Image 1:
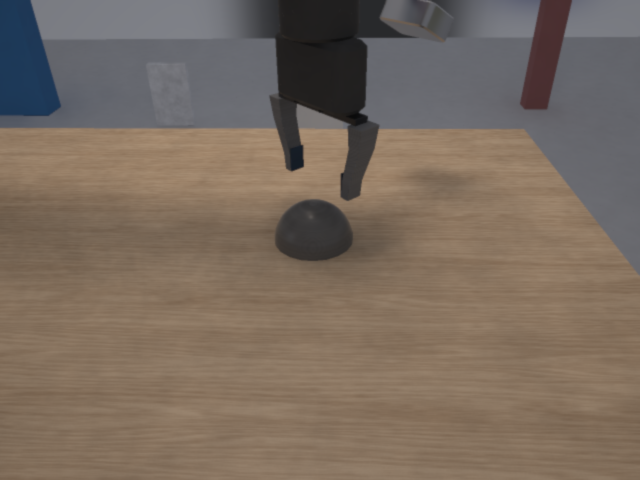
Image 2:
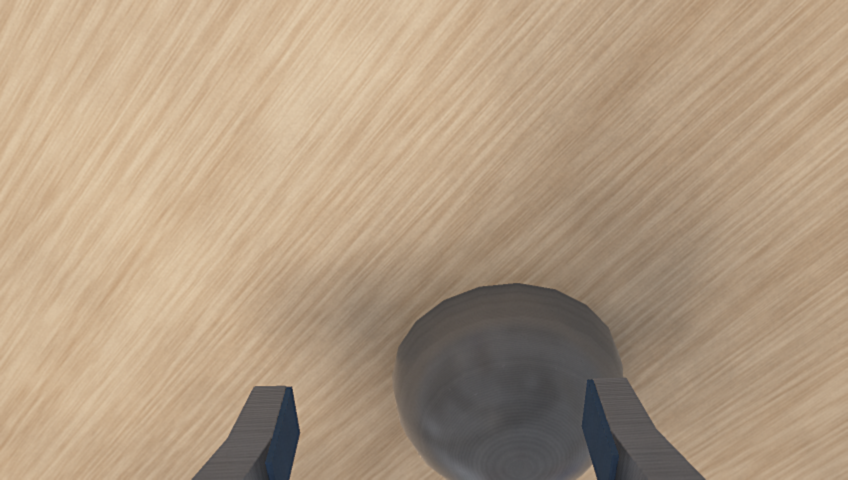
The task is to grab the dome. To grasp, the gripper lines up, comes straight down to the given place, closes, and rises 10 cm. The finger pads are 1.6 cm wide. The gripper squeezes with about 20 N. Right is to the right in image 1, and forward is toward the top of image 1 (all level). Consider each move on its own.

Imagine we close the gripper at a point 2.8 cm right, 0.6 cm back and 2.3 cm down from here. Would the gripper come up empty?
Yes

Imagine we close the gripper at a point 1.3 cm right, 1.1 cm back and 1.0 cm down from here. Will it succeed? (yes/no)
no

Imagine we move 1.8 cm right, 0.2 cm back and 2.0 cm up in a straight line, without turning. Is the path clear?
Yes.

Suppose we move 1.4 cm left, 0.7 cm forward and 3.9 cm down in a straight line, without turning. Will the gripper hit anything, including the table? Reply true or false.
true

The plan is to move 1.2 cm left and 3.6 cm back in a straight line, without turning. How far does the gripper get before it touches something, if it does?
All the way

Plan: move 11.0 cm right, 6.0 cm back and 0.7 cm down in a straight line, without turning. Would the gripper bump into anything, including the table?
No
